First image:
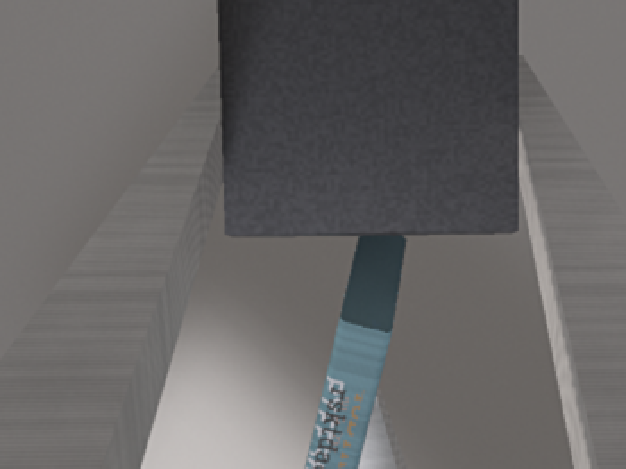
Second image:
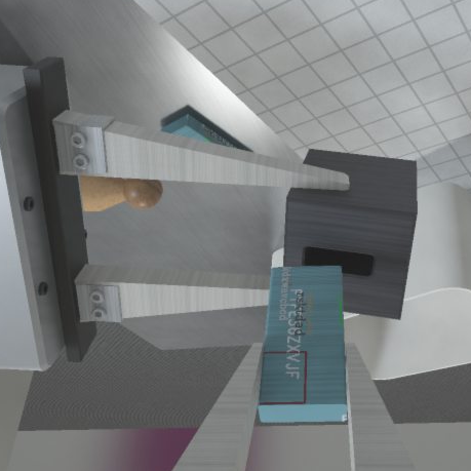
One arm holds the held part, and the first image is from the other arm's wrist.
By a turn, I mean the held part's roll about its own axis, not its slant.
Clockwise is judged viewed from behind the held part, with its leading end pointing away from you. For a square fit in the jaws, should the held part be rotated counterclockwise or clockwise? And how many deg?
Clockwise, 2 deg
